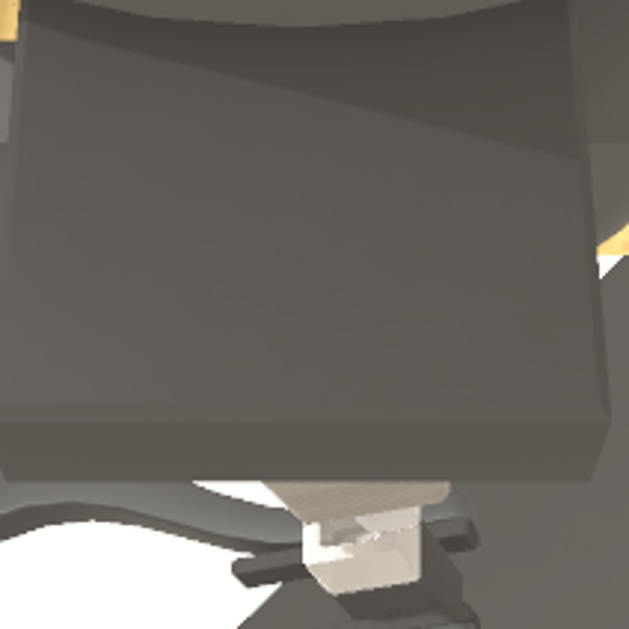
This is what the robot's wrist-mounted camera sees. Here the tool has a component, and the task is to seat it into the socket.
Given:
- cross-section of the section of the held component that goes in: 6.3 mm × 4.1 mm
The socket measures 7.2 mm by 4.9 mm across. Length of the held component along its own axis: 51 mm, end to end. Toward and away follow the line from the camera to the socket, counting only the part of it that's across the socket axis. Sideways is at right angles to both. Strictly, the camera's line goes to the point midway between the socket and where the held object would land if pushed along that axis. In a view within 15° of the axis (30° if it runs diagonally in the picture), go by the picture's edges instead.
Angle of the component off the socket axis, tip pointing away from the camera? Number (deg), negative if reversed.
5
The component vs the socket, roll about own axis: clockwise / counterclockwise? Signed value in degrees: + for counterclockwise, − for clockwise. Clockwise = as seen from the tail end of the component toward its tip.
0
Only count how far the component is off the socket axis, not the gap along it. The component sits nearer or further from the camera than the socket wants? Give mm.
Nearer, 3.1 mm.
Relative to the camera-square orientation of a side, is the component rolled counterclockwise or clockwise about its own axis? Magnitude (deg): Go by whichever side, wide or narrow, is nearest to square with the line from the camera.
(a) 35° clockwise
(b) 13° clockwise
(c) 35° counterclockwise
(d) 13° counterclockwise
a
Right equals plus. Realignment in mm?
-4.5 mm
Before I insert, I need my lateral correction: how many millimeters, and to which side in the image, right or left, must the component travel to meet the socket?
4.5 mm, left
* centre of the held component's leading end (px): [393, 514]
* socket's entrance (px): [349, 522]
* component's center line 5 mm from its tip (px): [378, 496]
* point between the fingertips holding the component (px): [298, 387]
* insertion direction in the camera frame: [0.40, 0.45, 0.80]
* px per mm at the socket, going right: 8.9
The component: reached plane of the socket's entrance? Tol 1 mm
yes
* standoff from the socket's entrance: 0.4 mm
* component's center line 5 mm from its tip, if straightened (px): [377, 492]
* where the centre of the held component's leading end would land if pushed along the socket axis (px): [395, 515]
